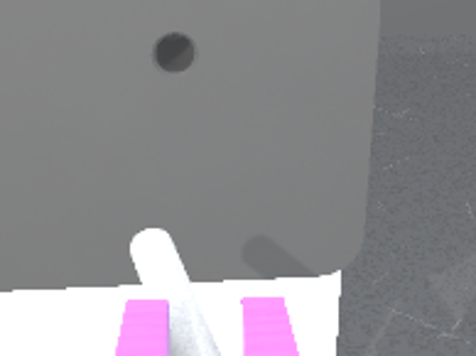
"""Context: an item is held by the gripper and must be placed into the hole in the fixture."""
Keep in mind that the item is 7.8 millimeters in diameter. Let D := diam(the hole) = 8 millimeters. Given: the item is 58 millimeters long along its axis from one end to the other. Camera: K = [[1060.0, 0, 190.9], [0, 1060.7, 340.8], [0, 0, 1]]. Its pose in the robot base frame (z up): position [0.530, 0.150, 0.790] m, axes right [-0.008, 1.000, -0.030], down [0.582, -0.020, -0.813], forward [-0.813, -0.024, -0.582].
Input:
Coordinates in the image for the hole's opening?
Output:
(175, 55)
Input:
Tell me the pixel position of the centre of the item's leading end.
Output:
(151, 246)
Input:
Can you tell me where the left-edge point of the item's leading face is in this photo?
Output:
(130, 250)
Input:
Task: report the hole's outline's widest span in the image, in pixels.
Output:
39
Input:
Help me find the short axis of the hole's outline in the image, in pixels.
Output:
38
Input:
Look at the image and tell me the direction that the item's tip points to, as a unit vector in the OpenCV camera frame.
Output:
[-0.25, -0.61, 0.75]
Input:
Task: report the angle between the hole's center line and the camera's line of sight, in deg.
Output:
20.5
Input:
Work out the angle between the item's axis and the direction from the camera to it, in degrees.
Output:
35.6
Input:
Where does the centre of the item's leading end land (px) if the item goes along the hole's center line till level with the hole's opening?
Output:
(149, 141)
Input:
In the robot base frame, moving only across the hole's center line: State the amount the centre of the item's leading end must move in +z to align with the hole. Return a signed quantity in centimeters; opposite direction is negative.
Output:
1.9
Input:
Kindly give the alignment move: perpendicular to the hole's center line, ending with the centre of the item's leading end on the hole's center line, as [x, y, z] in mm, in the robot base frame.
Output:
[-0.3, 6.2, 18.8]
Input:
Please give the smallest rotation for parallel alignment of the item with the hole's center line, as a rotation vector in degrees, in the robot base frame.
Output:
[0, -4, -12]
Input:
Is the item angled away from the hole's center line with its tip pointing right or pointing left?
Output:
Left
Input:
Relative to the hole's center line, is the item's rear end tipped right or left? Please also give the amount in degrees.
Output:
12.0° right
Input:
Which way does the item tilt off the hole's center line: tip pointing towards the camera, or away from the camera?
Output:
Towards
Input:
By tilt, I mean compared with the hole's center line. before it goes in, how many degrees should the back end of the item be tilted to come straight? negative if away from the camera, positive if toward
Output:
+3.7°
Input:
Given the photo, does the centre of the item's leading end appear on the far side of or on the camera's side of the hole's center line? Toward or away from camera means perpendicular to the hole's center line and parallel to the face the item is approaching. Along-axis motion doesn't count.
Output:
Far side
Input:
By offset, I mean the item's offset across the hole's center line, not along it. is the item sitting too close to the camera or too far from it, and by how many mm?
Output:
too far from the camera, 19 mm
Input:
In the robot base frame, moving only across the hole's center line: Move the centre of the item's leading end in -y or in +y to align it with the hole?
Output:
+y
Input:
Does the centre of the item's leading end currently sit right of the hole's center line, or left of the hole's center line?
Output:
Left
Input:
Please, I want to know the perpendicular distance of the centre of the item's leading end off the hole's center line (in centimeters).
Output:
2.0
